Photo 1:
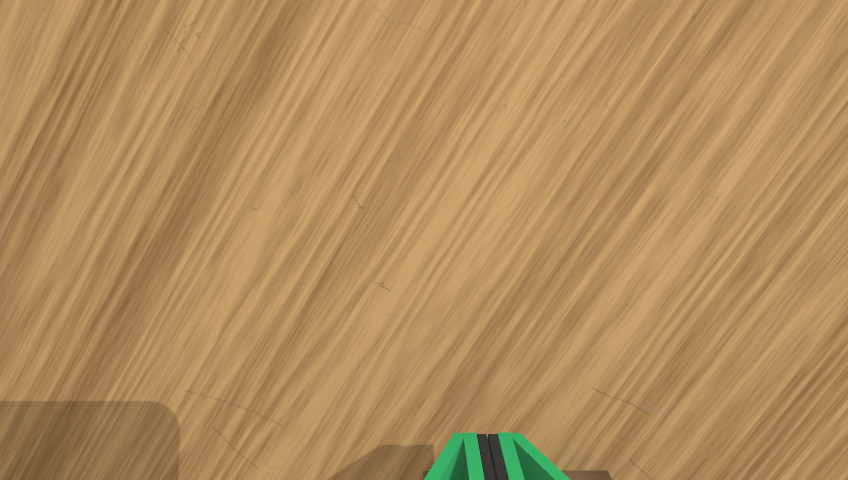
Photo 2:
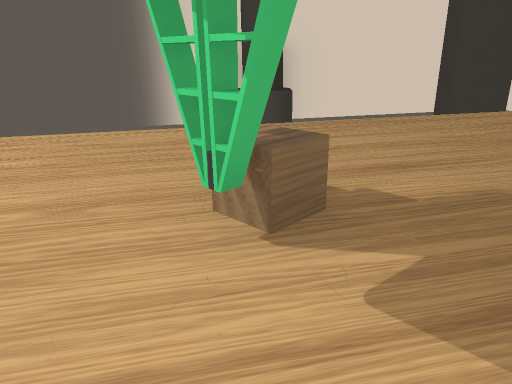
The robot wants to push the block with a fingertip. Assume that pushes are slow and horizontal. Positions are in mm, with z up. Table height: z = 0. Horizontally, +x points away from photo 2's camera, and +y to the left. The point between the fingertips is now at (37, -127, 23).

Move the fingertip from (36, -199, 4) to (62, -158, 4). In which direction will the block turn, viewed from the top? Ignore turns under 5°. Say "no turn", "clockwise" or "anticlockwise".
no turn
